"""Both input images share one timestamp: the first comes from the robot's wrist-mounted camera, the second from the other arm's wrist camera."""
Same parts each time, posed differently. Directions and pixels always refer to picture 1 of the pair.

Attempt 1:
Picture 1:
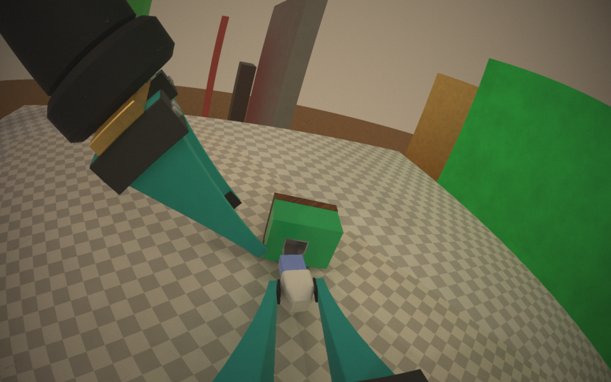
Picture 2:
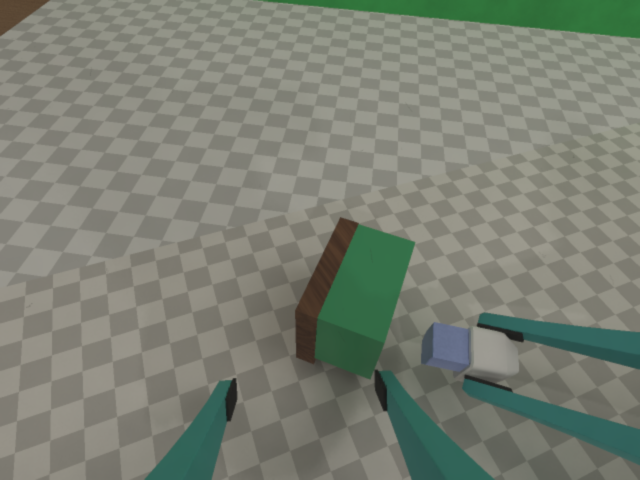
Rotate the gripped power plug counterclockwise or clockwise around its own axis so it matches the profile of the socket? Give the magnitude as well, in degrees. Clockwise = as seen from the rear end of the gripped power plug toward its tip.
4° clockwise
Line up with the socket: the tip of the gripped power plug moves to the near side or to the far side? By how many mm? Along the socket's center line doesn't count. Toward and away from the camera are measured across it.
3 mm to the far side
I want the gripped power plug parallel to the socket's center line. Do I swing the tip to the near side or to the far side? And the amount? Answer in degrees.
6° to the far side
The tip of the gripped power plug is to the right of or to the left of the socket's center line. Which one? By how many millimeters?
3 mm left

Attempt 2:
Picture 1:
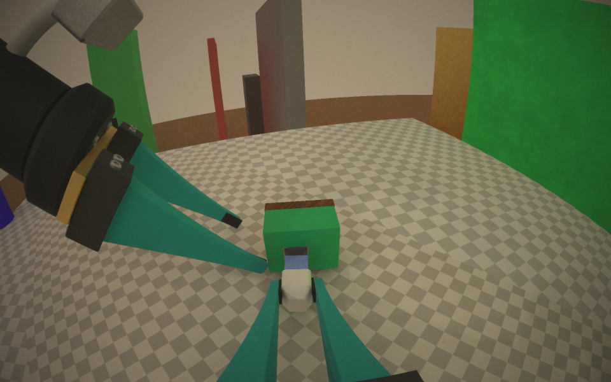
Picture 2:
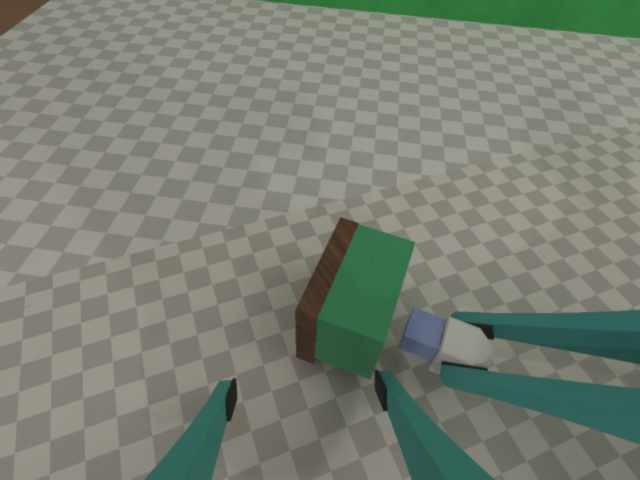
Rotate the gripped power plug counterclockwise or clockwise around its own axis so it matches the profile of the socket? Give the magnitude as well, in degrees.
1° counterclockwise
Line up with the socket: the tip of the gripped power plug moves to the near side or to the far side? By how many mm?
0 mm
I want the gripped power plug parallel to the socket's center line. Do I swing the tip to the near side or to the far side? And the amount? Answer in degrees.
0°
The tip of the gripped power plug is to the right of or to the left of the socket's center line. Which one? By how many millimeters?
0 mm

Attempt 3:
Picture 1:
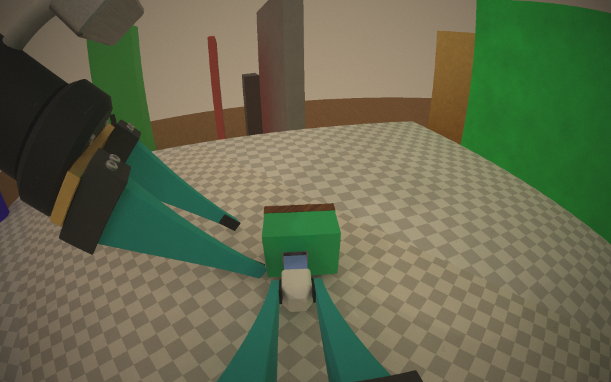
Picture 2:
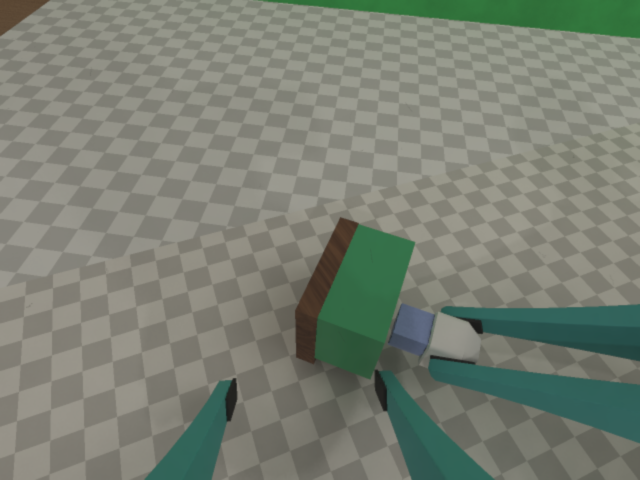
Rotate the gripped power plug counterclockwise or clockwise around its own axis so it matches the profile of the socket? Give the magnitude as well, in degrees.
0°
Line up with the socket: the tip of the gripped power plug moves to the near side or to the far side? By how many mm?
0 mm
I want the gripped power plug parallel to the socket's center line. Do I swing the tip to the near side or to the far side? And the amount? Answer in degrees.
0°
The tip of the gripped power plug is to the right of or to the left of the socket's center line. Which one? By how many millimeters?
0 mm

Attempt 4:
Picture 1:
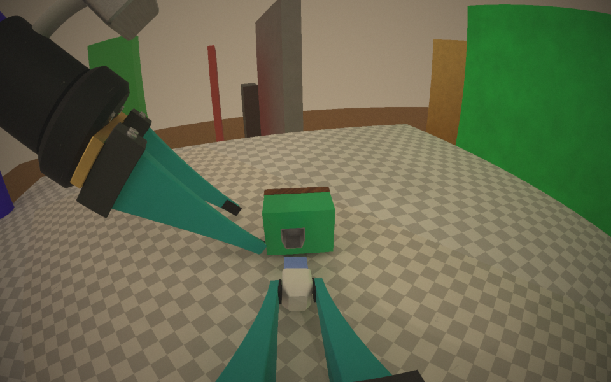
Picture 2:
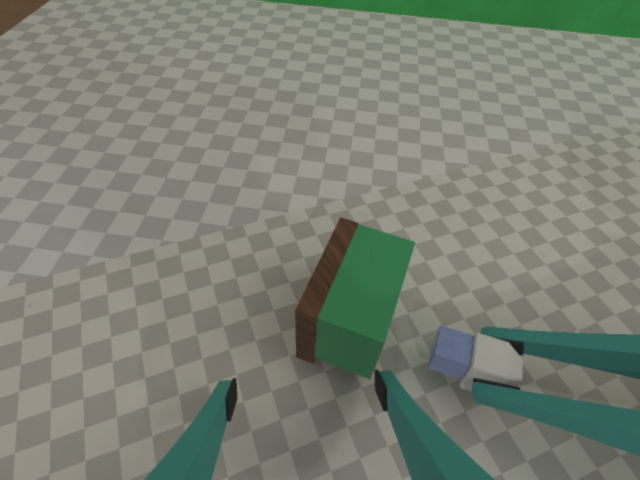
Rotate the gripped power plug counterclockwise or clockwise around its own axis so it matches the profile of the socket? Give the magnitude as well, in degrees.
5° counterclockwise
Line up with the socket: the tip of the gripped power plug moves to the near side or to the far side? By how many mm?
6 mm to the near side
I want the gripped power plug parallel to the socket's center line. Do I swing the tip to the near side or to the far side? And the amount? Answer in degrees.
3° to the near side
